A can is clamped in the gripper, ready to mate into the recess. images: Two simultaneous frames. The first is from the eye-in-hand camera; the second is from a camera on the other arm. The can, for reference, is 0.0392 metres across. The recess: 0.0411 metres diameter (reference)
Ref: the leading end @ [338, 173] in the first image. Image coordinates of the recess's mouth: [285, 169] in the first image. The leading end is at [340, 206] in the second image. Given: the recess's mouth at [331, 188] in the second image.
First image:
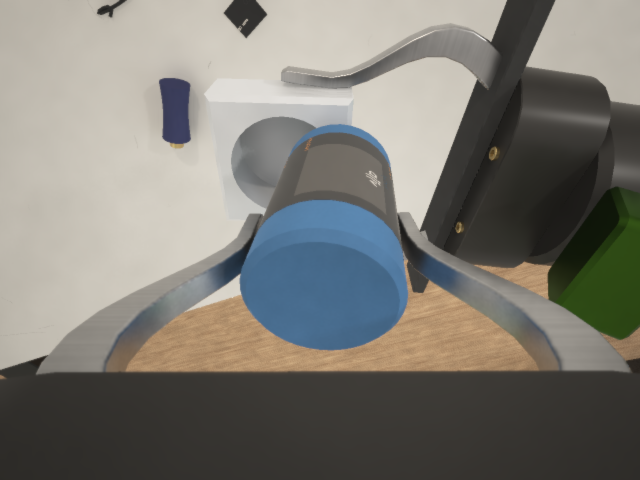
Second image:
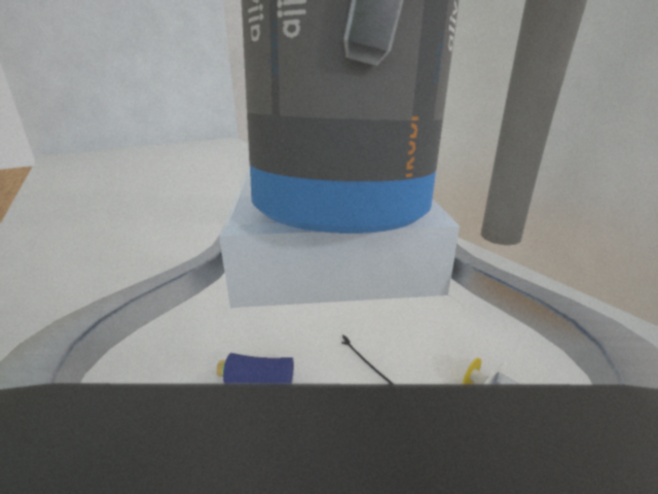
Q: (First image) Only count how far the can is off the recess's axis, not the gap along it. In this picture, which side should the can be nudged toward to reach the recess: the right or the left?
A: It should be nudged toward the left.
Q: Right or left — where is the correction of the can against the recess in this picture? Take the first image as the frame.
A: Left
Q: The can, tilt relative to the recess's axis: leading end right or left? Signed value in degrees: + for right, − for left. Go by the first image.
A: 5
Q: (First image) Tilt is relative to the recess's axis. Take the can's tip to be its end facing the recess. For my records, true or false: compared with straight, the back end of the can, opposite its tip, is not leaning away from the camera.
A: True
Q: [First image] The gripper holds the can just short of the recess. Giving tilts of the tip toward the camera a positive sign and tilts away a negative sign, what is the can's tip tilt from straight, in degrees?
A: -2°
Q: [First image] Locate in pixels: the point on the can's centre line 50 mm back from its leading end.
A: [327, 258]
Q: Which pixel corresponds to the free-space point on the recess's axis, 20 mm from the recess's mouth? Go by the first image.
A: [279, 197]
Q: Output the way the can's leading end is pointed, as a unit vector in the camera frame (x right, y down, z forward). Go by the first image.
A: [0.09, -0.59, 0.81]
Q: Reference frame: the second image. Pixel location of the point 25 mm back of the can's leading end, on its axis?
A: [345, 86]
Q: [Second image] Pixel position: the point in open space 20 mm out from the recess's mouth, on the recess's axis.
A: [331, 112]
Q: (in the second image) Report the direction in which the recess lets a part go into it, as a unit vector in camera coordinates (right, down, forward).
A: [0.00, 0.90, 0.44]
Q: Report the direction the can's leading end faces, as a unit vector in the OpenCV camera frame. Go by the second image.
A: [-0.03, 0.93, 0.36]
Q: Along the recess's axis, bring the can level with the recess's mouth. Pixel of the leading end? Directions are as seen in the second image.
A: [340, 216]
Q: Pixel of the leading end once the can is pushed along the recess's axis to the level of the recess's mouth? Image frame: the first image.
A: [338, 170]
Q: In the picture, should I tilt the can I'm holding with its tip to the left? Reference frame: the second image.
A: No
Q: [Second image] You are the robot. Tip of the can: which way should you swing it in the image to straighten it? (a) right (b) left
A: a
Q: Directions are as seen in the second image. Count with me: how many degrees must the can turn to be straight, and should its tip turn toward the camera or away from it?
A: 5 degrees, away from the camera.
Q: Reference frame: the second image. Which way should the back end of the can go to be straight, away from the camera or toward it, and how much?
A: Toward the camera, 5 degrees.
